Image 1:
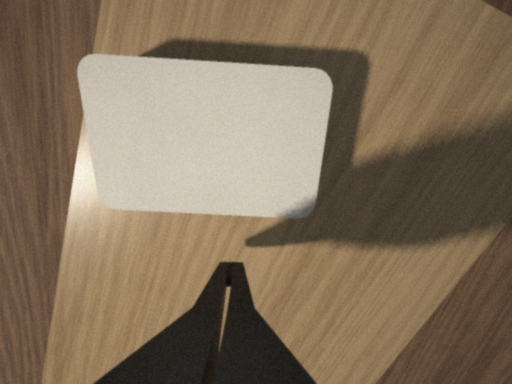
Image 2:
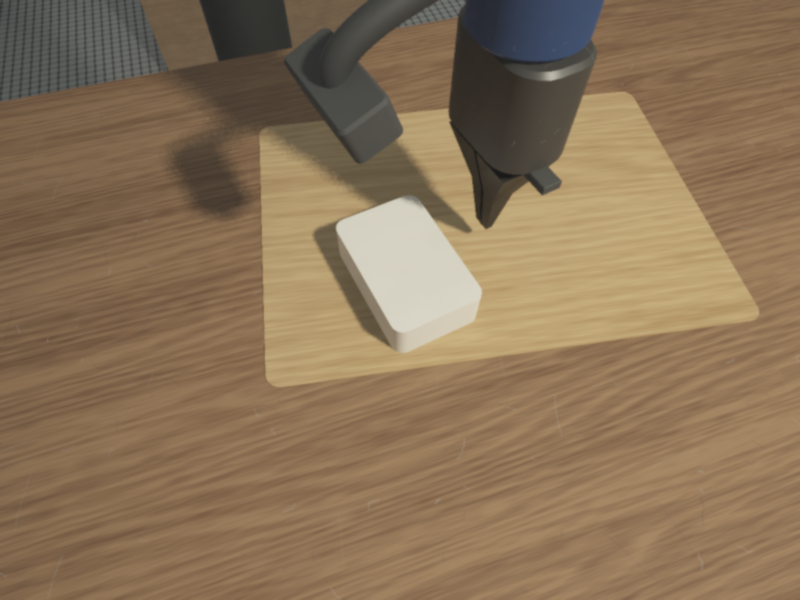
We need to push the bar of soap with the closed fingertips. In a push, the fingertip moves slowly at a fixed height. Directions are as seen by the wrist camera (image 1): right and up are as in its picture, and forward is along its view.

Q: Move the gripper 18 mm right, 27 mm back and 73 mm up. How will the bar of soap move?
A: It slides, and turns counterclockwise by about 40° (seen from above).
